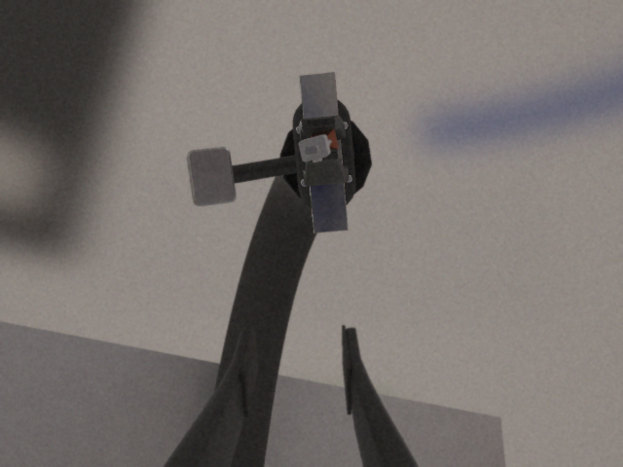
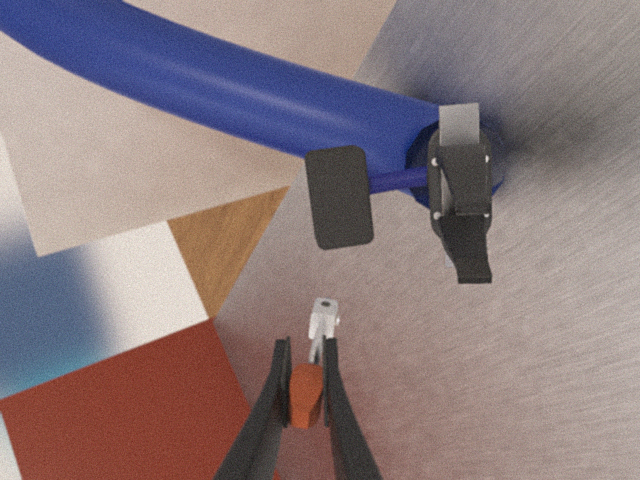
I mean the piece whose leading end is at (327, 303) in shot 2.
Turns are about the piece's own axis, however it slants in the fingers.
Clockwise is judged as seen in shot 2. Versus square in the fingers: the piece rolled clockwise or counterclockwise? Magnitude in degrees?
Clockwise, 8°

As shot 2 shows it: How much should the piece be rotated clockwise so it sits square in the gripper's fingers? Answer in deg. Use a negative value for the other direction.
-8
